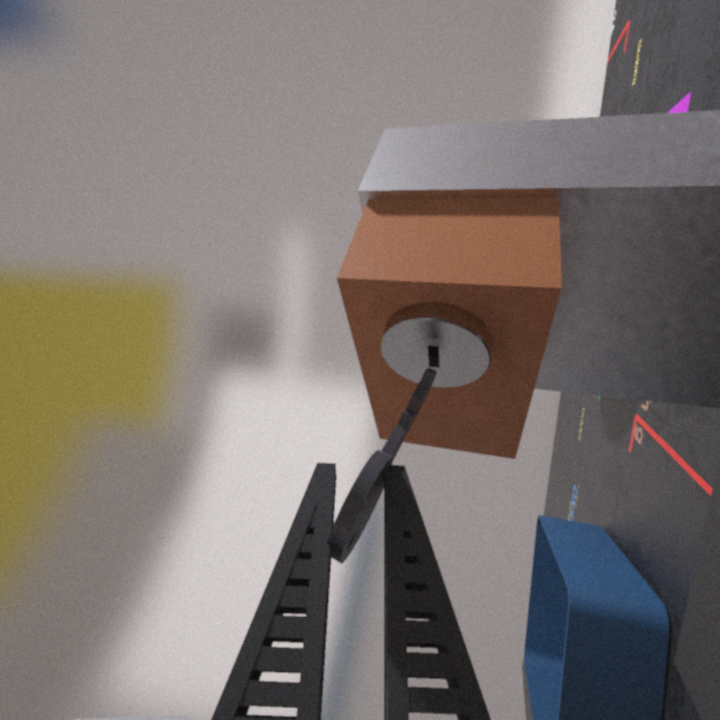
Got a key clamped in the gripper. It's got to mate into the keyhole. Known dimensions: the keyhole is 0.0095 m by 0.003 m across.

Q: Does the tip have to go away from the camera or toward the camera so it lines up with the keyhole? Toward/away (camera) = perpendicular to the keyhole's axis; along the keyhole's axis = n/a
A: toward

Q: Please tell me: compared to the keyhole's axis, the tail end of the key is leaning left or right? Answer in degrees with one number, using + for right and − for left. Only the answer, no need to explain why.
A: -15

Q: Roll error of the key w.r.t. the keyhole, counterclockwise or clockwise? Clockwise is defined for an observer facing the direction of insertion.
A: clockwise

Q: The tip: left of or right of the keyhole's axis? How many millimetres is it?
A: right, 0.3 mm

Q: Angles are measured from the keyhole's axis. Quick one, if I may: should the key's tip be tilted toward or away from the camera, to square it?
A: Away

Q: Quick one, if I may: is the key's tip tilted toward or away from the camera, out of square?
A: Toward
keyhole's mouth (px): [433, 356]
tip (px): [432, 371]
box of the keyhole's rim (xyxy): [427, 345, 439, 367]
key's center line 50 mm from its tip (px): [337, 549]
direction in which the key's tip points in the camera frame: [0.48, -0.73, 0.49]
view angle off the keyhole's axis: 52°
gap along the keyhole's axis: 3.7 mm
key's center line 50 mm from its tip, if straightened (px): [395, 572]
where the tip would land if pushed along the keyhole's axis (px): [434, 360]
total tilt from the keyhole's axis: 15°
